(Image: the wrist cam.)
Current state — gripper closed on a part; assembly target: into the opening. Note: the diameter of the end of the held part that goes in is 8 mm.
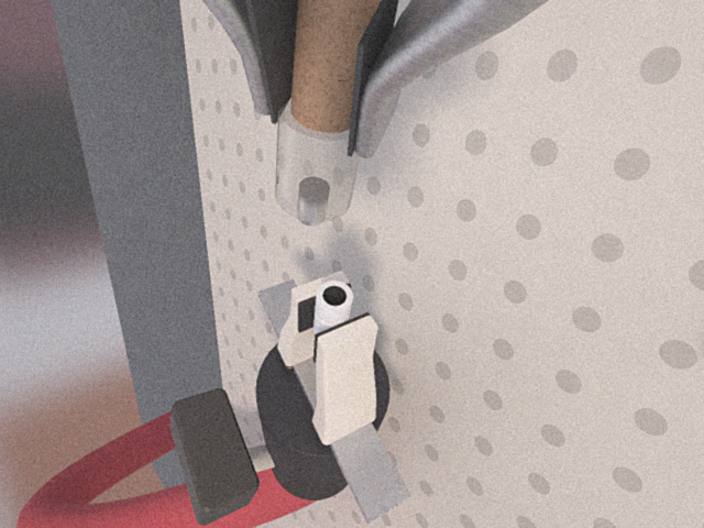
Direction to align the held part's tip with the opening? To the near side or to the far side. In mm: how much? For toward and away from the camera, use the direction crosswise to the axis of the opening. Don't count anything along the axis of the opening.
1.6 mm to the near side
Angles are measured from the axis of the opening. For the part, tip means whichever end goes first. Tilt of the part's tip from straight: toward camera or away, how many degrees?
Toward, 2°
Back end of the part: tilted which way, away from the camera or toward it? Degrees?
Away from the camera, 2°
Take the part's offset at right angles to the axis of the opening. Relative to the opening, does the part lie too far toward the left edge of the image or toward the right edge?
It lies too far toward the left edge.
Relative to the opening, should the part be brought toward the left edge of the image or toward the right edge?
It should be brought toward the right edge.
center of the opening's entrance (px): (334, 295)
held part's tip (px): (310, 216)
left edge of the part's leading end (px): (297, 214)
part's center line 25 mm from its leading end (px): (320, 141)
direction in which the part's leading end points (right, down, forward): [-0.17, 0.62, 0.76]
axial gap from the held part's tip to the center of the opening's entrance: 37.1 mm
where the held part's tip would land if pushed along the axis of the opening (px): (307, 289)
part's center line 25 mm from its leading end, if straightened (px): (314, 142)
